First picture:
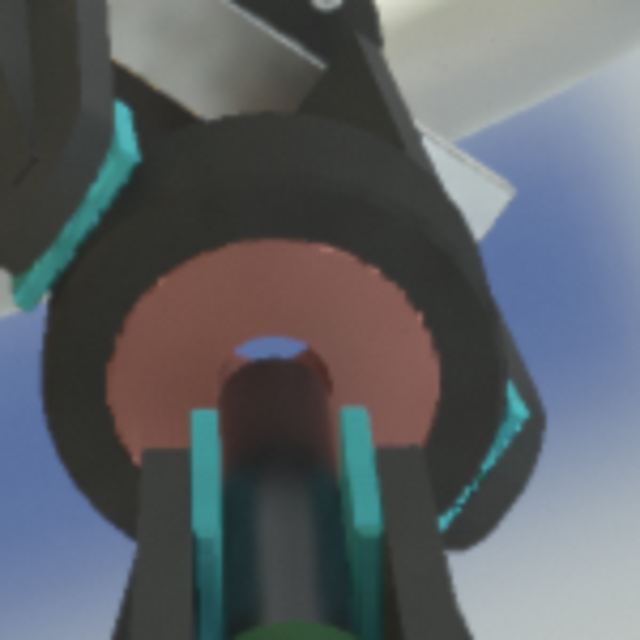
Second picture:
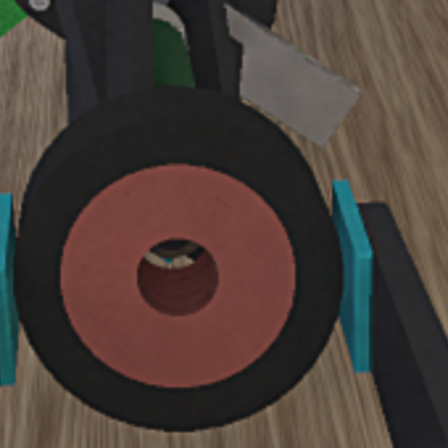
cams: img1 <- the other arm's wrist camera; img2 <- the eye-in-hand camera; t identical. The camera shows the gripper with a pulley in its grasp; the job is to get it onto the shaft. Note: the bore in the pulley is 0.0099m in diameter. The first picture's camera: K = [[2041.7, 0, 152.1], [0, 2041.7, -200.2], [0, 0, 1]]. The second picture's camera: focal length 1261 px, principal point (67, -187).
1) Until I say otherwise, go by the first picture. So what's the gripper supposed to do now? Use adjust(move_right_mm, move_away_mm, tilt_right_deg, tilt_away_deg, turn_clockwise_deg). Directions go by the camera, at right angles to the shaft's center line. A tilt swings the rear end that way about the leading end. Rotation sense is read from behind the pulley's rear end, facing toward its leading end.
adjust(-0.1, 0.1, 0, 0, 0)
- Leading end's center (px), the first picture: (273, 388)
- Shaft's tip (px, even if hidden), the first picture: (272, 393)
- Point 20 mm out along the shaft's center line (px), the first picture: (264, 273)
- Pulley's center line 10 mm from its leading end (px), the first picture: (269, 325)
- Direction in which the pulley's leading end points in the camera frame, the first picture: [-0.01, 0.28, -0.96]
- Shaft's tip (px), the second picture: (171, 231)
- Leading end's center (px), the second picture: (171, 231)
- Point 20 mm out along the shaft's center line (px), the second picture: (181, 310)
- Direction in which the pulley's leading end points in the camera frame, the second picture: [0.02, -0.12, 0.99]
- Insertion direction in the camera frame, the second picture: [0.03, -0.12, 0.99]
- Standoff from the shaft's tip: 0.5 mm
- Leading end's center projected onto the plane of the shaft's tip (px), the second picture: (171, 230)
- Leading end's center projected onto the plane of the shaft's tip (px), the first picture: (274, 391)
